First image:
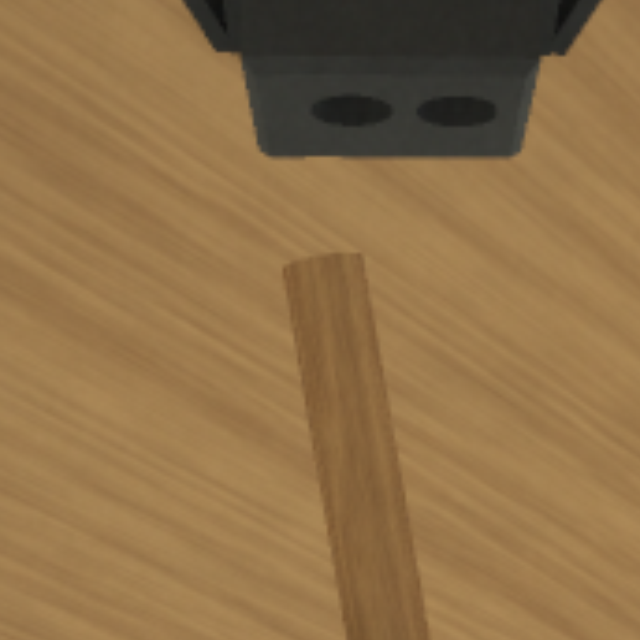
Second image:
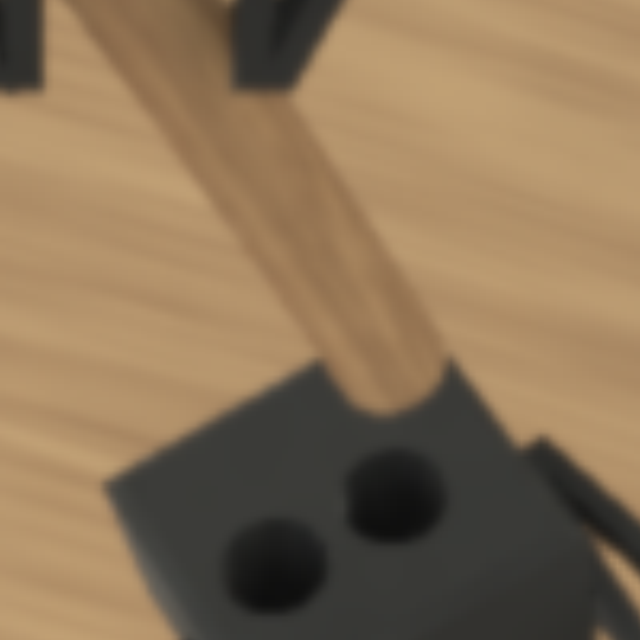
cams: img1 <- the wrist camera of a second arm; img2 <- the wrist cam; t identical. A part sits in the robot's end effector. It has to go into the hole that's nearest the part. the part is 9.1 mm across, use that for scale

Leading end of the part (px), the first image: [322, 262]
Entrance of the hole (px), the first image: [351, 111]
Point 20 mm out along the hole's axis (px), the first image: [349, 280]
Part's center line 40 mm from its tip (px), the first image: [385, 619]
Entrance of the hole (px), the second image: [394, 496]
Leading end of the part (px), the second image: [393, 363]
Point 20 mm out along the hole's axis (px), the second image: [364, 376]
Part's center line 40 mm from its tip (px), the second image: [199, 76]
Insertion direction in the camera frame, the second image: [0.19, 0.33, 0.92]
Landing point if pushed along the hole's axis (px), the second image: [417, 469]
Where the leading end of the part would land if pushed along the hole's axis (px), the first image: [325, 114]
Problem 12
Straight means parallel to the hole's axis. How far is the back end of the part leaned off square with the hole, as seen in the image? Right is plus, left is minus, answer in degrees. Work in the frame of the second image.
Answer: -12°
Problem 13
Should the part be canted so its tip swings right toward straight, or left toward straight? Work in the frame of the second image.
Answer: Left
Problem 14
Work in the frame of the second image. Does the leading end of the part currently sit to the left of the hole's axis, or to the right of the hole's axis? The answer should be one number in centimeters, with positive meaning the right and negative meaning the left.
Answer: 0.25
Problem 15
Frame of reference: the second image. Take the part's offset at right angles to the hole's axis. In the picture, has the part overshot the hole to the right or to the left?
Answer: It has overshot to the right.
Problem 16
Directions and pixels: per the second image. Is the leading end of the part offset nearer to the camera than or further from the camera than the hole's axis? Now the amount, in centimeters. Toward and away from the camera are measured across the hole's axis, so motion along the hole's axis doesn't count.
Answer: Further, 0.20 cm
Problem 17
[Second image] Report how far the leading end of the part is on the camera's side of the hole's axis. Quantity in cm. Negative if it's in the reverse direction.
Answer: -0.20
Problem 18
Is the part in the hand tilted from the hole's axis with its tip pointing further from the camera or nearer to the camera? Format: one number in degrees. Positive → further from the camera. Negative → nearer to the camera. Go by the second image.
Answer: -4
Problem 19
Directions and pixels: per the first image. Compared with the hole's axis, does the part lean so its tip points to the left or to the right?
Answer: Left
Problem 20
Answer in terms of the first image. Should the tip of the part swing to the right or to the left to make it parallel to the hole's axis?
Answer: Right
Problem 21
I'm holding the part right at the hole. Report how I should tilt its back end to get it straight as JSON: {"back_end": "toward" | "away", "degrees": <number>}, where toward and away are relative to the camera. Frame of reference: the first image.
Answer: {"back_end": "toward", "degrees": 7}
